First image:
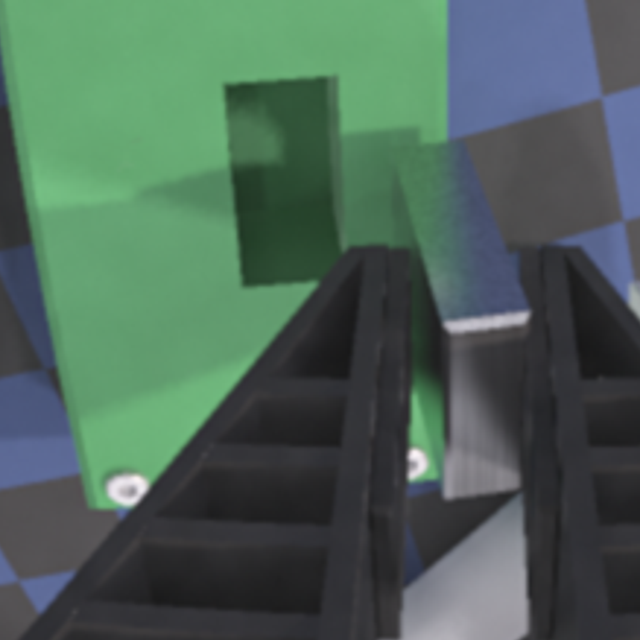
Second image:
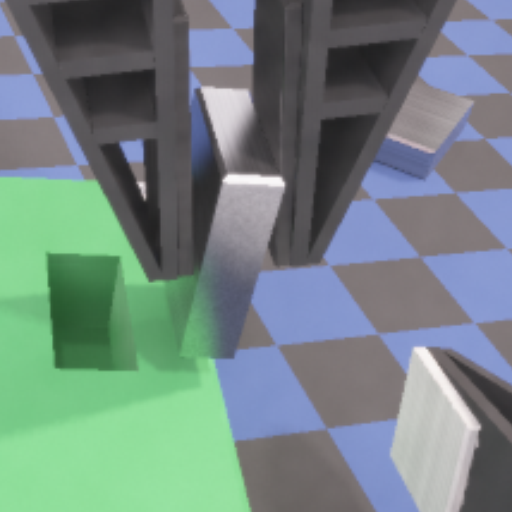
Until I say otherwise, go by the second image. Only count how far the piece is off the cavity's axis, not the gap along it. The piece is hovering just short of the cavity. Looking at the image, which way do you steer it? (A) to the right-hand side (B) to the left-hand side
B

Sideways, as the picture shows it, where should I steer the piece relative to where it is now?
Further left
